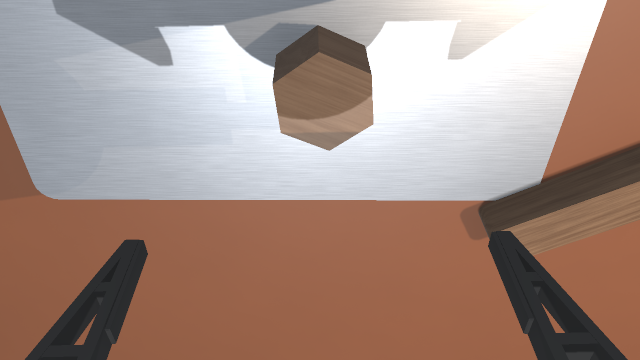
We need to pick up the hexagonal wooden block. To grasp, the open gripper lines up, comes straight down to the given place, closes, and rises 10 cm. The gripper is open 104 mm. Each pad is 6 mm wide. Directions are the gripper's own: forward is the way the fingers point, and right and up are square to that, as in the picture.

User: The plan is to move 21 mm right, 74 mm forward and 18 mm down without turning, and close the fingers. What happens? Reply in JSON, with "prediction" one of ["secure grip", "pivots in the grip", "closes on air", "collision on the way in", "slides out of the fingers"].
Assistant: {"prediction": "closes on air"}
